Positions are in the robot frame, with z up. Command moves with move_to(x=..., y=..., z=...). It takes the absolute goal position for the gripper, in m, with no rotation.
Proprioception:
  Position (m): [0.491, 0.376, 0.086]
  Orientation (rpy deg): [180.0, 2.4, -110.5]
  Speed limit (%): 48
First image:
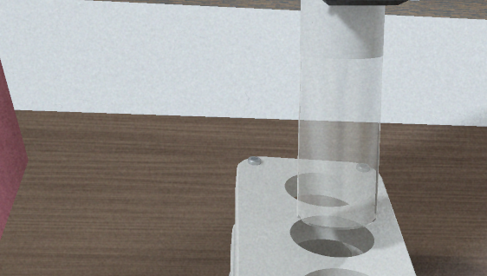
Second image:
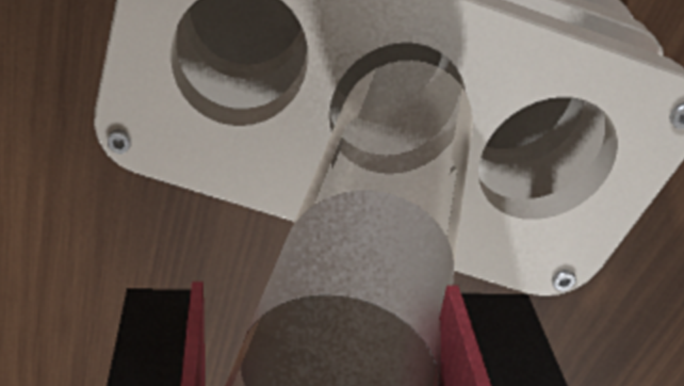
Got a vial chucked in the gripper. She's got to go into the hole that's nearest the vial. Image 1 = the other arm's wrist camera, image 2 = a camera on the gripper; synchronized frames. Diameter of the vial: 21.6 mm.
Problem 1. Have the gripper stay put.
move_to(x=0.491, y=0.376, z=0.086)
